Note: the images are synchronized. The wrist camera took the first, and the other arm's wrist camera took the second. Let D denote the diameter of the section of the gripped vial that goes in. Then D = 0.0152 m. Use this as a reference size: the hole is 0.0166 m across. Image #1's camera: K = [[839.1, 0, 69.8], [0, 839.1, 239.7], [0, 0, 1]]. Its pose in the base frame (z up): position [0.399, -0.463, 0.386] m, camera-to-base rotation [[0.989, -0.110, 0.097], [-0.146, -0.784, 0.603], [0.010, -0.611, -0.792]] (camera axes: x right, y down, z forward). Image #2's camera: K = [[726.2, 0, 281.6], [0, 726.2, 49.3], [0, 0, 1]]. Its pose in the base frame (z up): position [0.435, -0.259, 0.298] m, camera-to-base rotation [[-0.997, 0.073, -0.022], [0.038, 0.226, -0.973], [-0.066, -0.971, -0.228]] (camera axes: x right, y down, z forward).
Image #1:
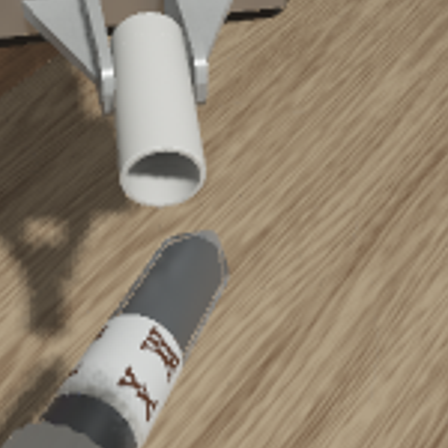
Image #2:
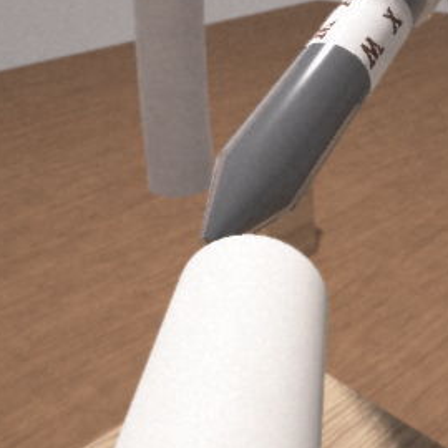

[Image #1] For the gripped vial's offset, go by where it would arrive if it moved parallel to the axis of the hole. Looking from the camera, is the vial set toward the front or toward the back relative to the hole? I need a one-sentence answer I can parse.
It is set toward the back.
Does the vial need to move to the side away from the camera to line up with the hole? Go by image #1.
No
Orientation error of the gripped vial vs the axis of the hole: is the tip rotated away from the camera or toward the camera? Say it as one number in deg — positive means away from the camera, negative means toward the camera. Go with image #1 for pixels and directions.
+25
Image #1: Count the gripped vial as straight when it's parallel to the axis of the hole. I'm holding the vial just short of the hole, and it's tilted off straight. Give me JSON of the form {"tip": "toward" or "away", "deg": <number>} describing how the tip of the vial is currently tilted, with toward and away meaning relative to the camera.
{"tip": "away", "deg": 25}
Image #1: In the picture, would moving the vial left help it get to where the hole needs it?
Yes
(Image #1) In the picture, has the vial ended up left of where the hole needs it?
No
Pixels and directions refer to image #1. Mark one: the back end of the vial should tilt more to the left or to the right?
right
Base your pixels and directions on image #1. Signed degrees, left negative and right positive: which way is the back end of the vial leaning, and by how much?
-20°
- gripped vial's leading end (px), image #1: (209, 237)
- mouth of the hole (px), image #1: (162, 178)
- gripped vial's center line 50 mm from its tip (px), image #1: (127, 372)
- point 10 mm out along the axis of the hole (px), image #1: (166, 211)
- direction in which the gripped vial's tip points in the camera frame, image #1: [0.40, -0.45, 0.80]
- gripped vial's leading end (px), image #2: (209, 246)
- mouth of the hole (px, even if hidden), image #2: (252, 300)
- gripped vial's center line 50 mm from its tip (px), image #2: (346, 58)
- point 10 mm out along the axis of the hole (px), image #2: (261, 256)
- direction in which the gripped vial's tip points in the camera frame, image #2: [-0.47, 0.56, -0.68]
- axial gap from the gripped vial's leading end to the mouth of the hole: 15.8 mm
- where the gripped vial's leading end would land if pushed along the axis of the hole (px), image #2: (186, 312)
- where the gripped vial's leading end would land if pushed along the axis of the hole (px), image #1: (201, 183)
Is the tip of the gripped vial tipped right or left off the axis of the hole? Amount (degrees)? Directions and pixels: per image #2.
left, 17 degrees
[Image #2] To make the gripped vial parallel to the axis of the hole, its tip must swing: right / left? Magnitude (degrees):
right, 17 degrees
